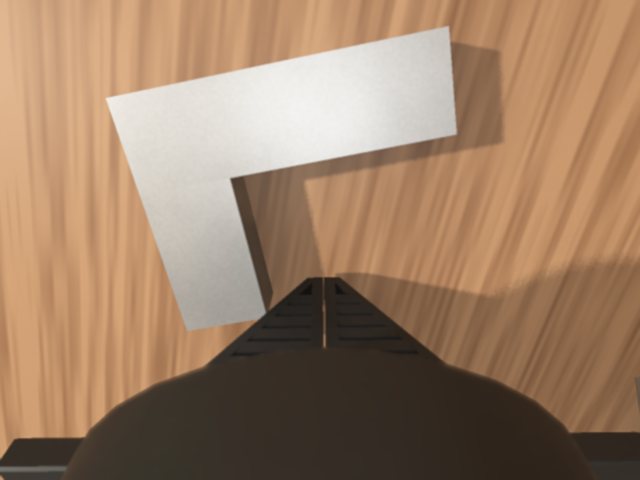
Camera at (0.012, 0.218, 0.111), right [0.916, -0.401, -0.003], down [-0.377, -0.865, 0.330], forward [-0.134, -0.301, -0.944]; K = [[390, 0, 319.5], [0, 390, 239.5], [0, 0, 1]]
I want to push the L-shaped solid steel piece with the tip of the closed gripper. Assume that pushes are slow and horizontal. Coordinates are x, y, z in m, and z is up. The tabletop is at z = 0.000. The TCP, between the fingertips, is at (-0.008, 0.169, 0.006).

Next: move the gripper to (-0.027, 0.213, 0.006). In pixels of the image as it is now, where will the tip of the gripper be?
(194, 181)

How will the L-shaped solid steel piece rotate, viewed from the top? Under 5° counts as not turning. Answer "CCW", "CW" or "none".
CW

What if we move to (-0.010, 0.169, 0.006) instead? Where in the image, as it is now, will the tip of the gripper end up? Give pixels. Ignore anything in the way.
(316, 295)
